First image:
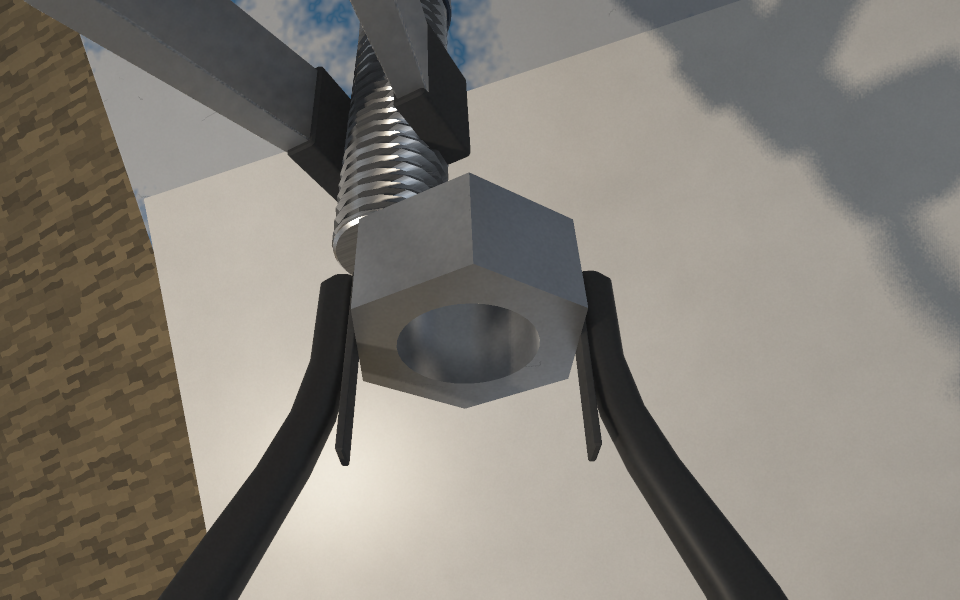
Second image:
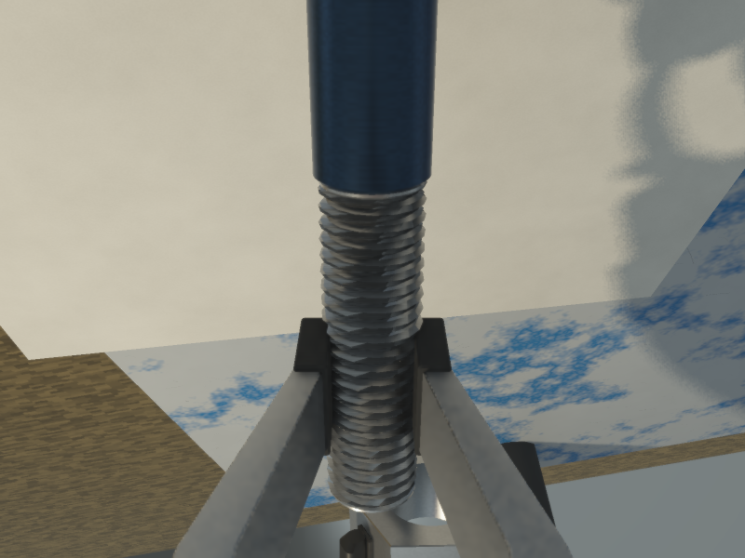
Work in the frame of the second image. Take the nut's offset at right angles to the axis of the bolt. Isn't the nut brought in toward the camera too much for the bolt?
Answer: No
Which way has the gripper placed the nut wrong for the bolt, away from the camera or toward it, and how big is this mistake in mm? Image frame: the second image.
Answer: Away from the camera, 3.4 mm.
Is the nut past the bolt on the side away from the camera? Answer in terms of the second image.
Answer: Yes
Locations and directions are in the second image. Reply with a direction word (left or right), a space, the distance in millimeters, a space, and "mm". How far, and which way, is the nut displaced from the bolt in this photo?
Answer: right 15.6 mm
